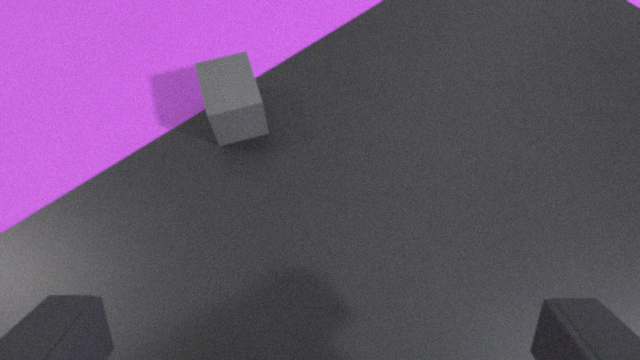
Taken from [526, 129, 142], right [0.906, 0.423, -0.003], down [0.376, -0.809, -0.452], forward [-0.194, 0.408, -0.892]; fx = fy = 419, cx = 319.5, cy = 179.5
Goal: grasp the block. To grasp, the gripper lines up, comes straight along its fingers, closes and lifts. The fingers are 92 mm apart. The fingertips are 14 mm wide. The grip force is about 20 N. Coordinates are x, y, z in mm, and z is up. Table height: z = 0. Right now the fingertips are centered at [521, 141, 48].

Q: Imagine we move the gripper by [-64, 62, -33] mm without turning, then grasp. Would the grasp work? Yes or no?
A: Yes

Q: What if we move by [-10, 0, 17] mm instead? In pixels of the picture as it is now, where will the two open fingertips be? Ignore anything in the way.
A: [23, 284] and [524, 287]

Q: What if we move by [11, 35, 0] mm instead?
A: [233, 207] and [610, 209]

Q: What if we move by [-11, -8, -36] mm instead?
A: [117, 348] and [434, 350]

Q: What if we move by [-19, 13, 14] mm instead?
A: [44, 213] and [488, 215]
